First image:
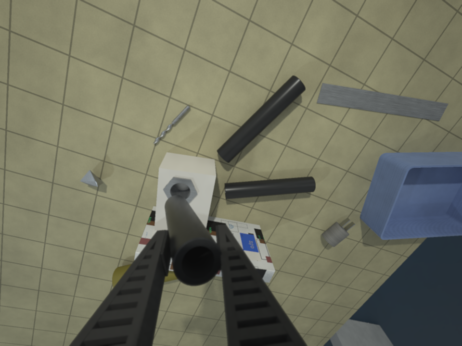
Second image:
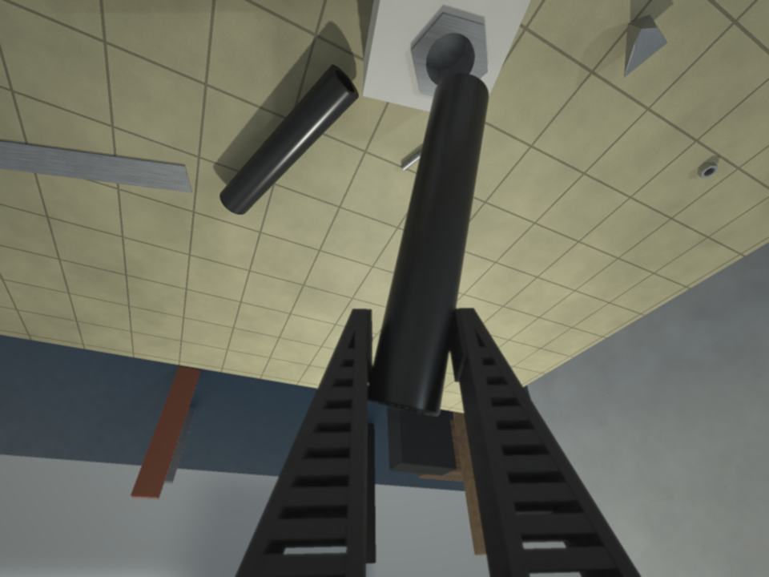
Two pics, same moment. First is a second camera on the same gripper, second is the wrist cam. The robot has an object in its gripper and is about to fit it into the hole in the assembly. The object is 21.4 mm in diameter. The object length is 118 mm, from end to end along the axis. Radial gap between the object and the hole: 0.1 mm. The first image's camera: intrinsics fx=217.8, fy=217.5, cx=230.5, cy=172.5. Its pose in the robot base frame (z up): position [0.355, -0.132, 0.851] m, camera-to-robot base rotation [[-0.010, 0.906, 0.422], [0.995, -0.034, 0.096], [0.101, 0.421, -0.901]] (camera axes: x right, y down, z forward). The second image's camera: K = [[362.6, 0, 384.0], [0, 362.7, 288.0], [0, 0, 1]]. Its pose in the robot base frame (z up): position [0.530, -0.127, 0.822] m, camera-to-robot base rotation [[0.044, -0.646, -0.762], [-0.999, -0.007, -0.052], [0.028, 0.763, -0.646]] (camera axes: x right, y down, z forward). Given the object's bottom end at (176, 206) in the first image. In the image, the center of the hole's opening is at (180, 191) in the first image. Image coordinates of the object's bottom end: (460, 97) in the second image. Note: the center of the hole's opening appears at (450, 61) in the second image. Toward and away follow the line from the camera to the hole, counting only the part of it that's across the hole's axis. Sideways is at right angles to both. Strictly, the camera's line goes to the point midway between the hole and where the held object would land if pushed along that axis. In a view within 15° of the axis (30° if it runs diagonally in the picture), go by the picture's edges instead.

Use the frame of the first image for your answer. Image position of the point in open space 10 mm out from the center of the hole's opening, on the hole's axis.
(179, 196)

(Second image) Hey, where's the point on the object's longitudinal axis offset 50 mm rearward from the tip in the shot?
(440, 205)

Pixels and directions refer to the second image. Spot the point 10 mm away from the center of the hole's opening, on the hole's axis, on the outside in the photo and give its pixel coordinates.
(453, 70)

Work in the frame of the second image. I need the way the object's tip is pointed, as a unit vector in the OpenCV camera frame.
[0.21, -0.92, 0.33]

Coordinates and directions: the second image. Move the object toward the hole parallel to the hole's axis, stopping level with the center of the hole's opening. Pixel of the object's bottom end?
(449, 67)

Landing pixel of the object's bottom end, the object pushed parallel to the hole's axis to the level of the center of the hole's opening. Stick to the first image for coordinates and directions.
(180, 189)

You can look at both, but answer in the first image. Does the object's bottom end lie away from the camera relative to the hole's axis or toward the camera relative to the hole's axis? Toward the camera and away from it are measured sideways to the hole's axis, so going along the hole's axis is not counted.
Toward

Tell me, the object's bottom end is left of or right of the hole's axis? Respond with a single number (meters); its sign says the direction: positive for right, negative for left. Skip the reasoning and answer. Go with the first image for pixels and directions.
-0.0007

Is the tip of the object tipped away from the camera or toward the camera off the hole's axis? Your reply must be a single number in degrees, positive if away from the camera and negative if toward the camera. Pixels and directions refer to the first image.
24

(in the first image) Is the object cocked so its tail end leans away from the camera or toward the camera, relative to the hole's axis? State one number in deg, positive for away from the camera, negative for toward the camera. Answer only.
-24

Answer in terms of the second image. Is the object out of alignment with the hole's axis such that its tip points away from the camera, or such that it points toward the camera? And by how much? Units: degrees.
Toward, 11°
